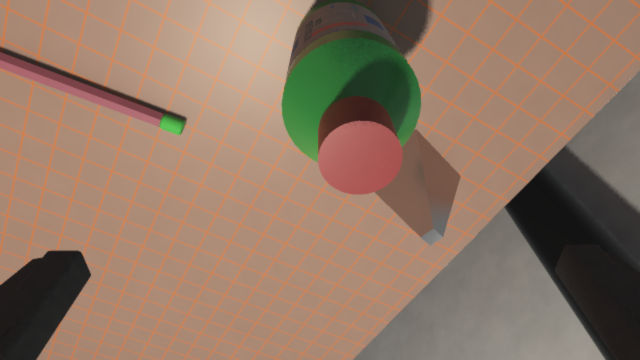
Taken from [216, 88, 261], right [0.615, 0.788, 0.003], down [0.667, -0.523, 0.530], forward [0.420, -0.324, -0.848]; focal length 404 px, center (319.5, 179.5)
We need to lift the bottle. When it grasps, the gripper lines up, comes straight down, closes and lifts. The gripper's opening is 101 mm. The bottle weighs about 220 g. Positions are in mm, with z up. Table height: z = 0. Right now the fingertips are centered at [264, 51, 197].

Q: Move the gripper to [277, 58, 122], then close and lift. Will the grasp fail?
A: No.

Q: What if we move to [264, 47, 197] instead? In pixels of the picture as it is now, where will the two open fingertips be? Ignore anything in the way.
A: [77, 270] and [541, 265]

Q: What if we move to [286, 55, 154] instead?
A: [216, 203] and [527, 200]

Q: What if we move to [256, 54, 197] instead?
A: [61, 232] and [557, 226]

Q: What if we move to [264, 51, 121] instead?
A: [185, 120] and [455, 117]

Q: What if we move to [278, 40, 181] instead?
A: [135, 269] and [508, 265]
